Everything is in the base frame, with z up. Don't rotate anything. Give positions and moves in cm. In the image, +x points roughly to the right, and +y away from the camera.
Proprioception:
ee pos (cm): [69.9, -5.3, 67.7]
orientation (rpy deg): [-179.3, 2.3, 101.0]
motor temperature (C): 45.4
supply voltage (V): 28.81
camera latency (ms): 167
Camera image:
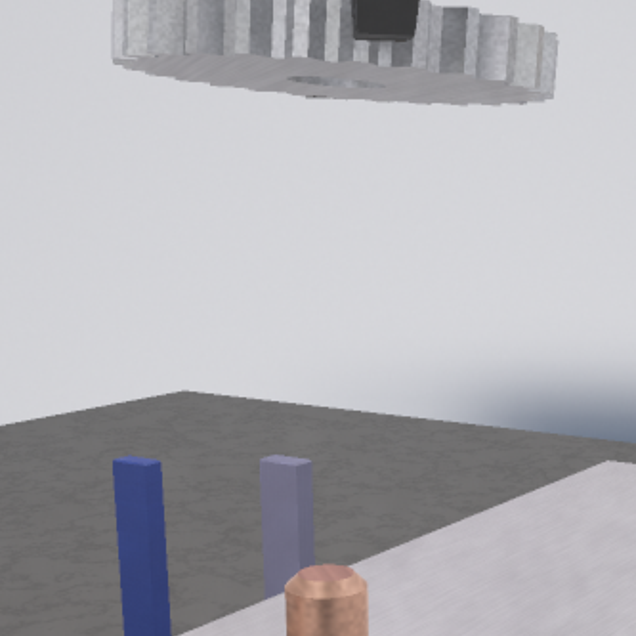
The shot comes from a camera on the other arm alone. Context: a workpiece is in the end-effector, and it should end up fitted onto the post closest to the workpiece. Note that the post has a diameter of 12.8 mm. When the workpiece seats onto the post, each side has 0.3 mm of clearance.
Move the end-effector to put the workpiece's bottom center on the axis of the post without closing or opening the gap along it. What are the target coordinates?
[69.5, -4.6, 67.7]
